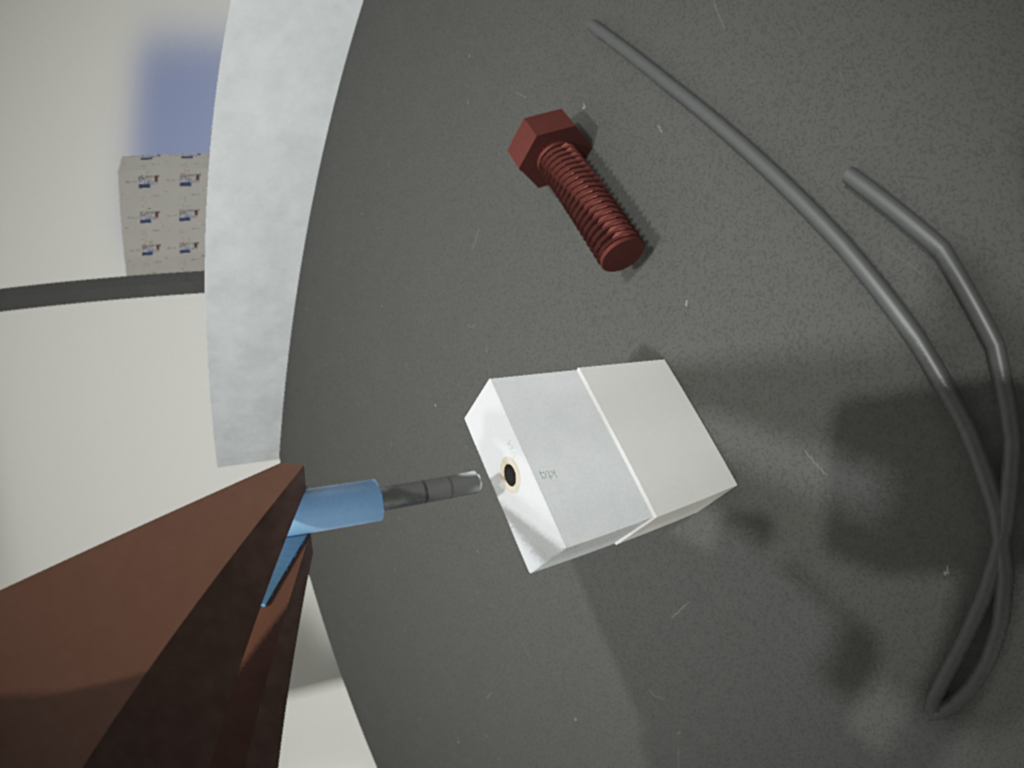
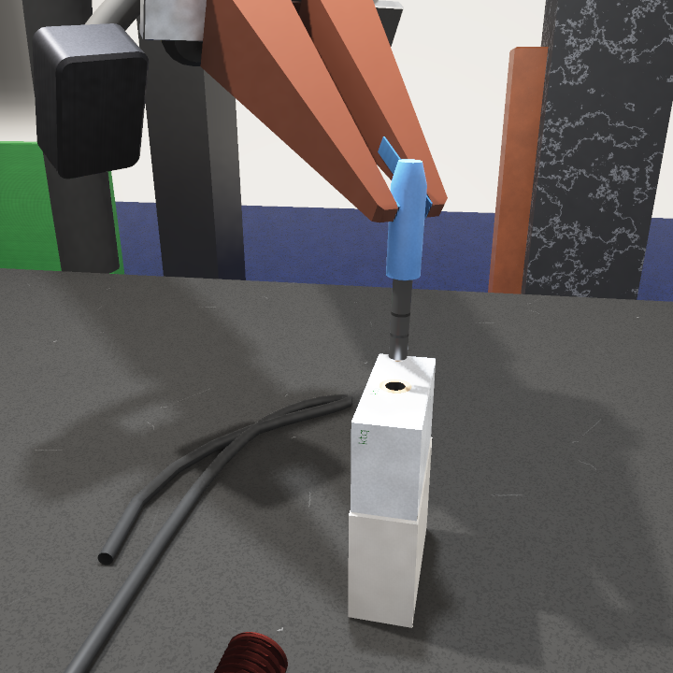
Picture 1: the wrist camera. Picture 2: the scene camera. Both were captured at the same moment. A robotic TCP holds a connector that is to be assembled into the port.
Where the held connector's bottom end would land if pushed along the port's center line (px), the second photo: (396, 386)
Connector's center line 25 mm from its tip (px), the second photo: (402, 289)
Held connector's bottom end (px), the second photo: (397, 358)
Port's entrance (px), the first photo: (510, 475)
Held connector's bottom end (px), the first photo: (478, 481)
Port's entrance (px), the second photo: (395, 386)
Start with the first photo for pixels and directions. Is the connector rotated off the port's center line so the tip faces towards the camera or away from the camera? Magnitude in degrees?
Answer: 2° towards
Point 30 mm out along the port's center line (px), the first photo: (415, 494)
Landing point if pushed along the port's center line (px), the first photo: (509, 475)
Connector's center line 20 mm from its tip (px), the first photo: (412, 493)
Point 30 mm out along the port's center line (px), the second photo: (398, 304)
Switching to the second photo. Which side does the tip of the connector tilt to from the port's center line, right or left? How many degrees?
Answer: 1° left
